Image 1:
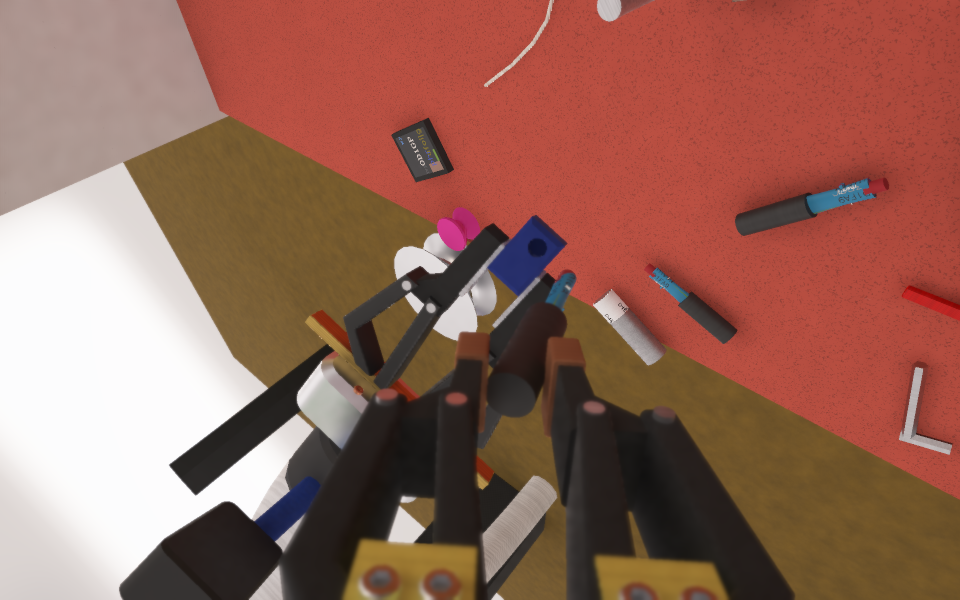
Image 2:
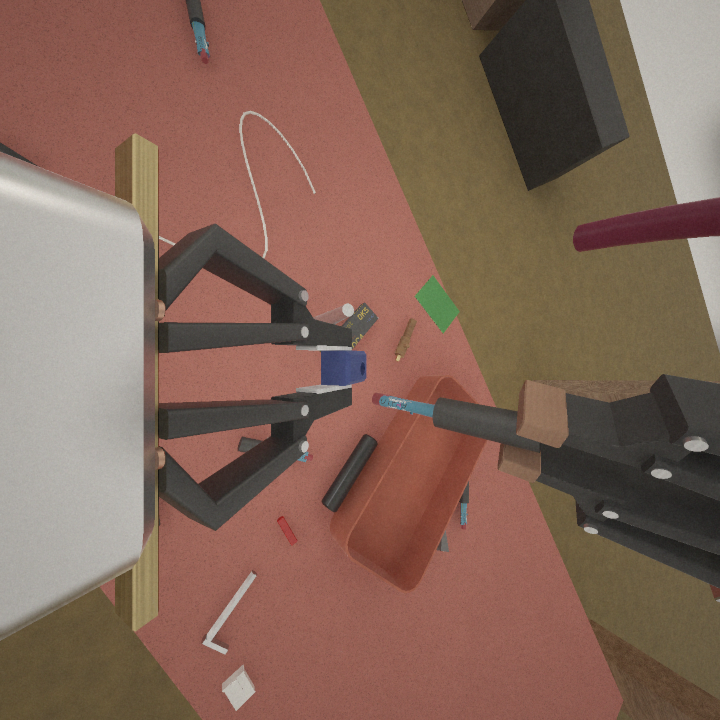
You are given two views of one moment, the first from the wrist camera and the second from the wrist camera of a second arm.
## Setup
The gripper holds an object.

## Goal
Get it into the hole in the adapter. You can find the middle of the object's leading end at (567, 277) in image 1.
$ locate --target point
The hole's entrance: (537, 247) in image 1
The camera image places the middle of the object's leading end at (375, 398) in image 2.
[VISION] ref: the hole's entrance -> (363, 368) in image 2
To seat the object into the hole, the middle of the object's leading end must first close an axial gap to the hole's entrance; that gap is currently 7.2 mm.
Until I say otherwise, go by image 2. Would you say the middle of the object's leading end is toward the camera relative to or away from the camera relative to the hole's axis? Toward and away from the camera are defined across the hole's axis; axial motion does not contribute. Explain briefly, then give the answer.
Tip at (375, 398), hole at (363, 368)
Gap along the axis ≈ 7.2 mm
Pushed straight in, it lands at (363, 397)
Its miss has a component of 1.4 px away from the camera
Scale that way ≈ 0.58 px/mm
Offset = 1.4 / 0.58 = 2.4 mm
Answer: away
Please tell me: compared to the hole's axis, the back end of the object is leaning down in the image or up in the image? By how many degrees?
7° down
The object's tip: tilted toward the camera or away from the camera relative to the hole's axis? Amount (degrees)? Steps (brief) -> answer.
If it were straight, the object would be seen about 73° from end-on
It's seen about 58° from end-on
Its back end leans 73 - 58 = 15° toward the camera, so its tip points away from the camera
Answer: 15° away
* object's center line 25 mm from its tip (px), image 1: (553, 305)
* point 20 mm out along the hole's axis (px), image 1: (530, 253)
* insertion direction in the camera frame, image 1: [0.23, -0.19, 0.96]
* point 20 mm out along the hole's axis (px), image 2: (397, 369)
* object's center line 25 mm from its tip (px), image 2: (415, 407)
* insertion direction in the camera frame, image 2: [-0.93, 0.00, 0.36]
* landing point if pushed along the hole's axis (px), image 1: (568, 274)
